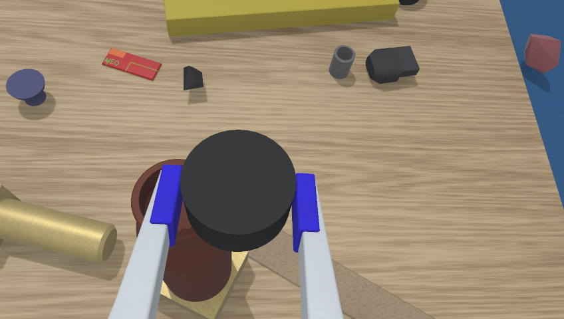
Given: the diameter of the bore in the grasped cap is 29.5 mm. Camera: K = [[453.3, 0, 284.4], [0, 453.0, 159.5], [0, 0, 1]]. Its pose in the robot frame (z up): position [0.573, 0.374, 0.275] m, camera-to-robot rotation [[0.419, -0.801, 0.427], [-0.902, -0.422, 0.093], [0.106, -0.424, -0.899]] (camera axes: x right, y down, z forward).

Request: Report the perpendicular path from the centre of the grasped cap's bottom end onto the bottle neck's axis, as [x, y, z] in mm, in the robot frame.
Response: [-7.3, 19.4, 0.0]

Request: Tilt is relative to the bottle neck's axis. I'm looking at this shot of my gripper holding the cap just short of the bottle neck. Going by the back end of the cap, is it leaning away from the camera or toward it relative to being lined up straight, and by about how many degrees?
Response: Away from the camera, 3°

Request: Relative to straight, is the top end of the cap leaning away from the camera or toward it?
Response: It leans 3 degrees away from the camera.

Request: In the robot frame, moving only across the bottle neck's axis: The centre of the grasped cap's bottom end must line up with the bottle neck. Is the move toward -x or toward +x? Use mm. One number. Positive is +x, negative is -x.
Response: -7.3

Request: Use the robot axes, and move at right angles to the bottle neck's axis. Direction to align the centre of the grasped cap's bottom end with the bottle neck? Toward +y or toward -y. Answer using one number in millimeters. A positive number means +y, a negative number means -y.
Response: 19.4

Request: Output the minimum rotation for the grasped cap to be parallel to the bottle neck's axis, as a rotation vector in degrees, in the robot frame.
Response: [2, -2, 0]

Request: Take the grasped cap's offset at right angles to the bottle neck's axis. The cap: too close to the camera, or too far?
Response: Too close

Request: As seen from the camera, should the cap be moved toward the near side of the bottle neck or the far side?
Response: far

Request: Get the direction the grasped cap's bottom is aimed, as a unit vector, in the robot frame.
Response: [-0.03, -0.03, -1.00]
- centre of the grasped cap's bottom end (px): (238, 201)
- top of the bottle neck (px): (175, 197)
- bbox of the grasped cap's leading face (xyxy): [186, 156, 289, 251]
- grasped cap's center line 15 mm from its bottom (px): (238, 182)
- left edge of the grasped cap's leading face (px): (186, 209)
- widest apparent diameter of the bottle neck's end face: 86 px
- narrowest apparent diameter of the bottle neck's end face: 77 px
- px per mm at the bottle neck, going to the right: 3.1
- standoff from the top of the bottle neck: 2.4 mm
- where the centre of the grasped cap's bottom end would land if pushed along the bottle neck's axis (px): (238, 204)
